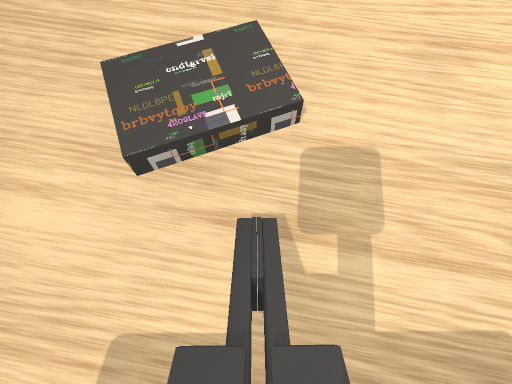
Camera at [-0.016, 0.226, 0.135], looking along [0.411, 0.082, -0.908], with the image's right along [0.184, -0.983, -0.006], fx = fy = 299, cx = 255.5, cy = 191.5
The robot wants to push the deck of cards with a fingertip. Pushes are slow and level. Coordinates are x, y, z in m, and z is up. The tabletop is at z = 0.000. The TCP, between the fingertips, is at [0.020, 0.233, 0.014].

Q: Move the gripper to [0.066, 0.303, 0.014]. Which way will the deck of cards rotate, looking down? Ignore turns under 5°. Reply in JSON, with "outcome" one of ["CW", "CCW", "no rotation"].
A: {"outcome": "CW"}
